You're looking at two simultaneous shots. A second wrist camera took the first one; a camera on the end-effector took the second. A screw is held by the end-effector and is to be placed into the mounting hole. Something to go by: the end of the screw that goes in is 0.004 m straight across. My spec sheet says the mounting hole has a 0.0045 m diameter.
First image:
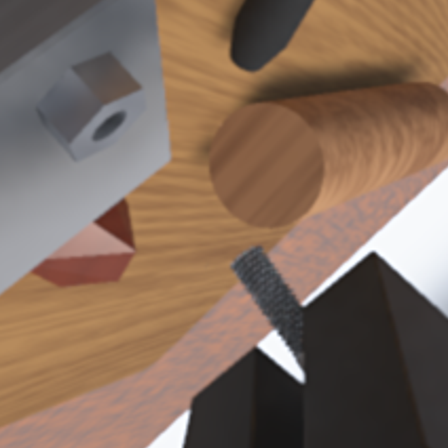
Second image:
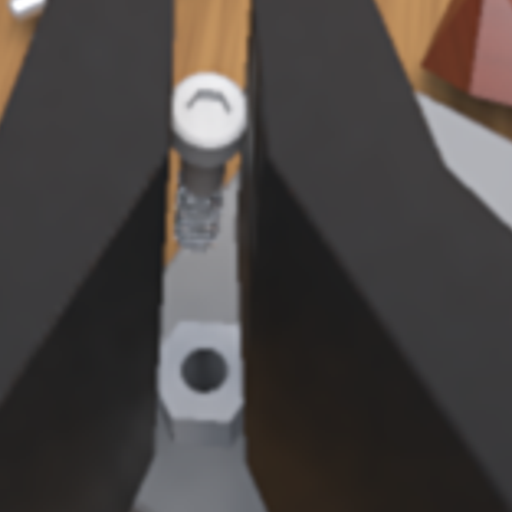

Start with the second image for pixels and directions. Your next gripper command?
Swing the screw's tail end 4° to the left and 7° away from the viewer, pivoting on its tip. Move the screw 3 mm toward the viewer. Then slide it straight in.
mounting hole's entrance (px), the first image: [109, 126]
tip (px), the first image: [245, 255]
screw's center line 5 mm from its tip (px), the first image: [273, 295]
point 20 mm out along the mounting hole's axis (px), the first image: [239, 270]
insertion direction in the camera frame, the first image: [-0.67, -0.72, 0.21]
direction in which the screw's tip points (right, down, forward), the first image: [-0.57, -0.77, 0.29]
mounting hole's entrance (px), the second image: [204, 370]
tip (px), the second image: [195, 232]
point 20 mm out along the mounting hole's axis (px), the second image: [196, 261]
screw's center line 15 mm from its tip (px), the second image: [203, 156]
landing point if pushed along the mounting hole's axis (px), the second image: [203, 335]
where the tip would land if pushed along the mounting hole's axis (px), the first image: [127, 124]
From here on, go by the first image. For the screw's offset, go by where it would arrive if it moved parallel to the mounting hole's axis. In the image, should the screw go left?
Yes
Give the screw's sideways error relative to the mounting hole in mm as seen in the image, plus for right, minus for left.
+1 mm
